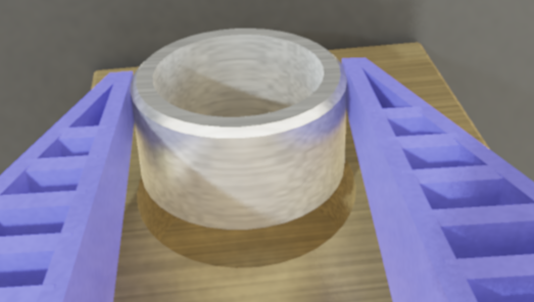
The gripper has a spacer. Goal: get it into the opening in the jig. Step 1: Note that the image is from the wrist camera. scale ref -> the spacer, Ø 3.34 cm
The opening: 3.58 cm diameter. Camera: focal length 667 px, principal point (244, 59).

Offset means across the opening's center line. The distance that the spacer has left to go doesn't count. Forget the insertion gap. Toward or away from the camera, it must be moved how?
Toward the camera
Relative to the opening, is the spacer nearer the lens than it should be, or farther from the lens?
Farther
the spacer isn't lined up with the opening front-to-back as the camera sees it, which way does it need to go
forward, toward the camera
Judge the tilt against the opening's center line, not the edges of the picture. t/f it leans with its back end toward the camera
false
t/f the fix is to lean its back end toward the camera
true
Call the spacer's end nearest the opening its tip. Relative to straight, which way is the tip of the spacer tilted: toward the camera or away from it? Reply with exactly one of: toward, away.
toward
